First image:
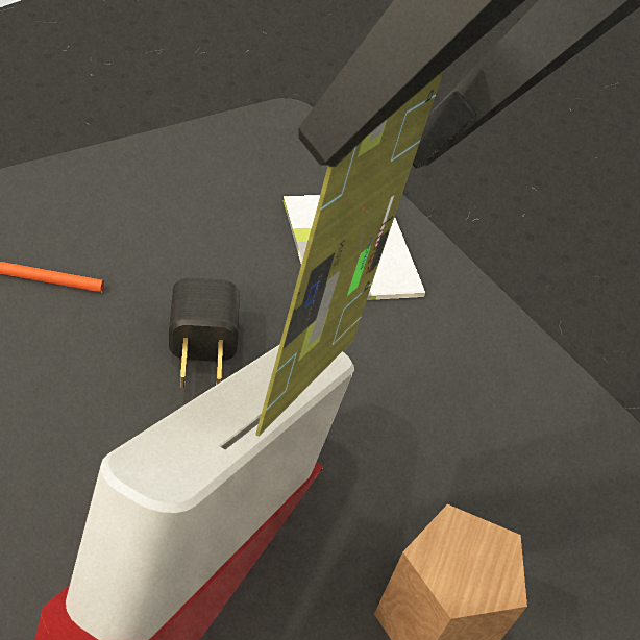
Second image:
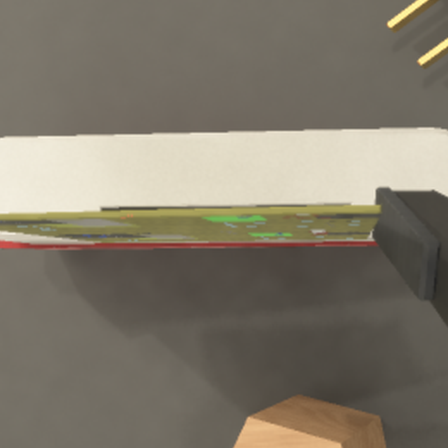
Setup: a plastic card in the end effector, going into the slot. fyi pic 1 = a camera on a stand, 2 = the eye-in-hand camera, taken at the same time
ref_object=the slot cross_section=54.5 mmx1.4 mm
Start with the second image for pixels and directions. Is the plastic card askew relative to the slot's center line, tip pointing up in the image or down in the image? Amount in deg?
down, 1°
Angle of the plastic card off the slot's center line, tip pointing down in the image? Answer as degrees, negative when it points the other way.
1
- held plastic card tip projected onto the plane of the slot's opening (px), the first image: [294, 420]
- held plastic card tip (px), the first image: [308, 384]
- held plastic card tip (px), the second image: [229, 238]
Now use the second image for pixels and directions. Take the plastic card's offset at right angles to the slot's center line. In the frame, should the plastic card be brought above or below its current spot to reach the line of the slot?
Above
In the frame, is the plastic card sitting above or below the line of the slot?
Below
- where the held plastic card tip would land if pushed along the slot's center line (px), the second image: [226, 240]
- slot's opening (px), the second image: [224, 209]
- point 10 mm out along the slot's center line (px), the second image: [226, 206]
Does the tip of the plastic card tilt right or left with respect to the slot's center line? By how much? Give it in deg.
right, 10°
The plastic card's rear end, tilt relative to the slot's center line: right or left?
left
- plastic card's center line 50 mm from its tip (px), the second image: [187, 228]
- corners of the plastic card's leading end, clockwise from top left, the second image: [108, 238], [359, 234], [359, 239], [109, 242]
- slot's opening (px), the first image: [272, 409]
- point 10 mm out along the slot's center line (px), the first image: [283, 378]
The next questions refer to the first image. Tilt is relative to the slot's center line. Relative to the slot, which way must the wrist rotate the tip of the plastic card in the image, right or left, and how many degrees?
Left, 3 degrees
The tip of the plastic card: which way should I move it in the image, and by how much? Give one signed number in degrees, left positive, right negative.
3°
